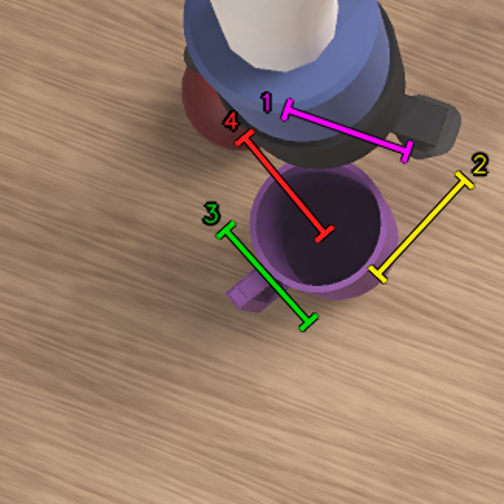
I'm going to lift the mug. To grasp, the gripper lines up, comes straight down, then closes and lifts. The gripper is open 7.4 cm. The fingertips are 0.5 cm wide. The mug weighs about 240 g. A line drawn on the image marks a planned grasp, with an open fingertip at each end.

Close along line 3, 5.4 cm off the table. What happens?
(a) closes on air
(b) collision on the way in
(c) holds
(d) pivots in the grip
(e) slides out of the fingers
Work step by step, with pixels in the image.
Open fingertips: [225, 230] and [308, 322]
Way in: clear.
The fingers overlap it by 3.8 cm from their tips.
Width at the pads: 0.6 cm
Once gripped, the pads press on it head-on.
Weight: about 240 g
Center of mass: [322, 239], 3.8 cm horizontally from the middle of where it's gripped
The pads can hold that.
Answer: c
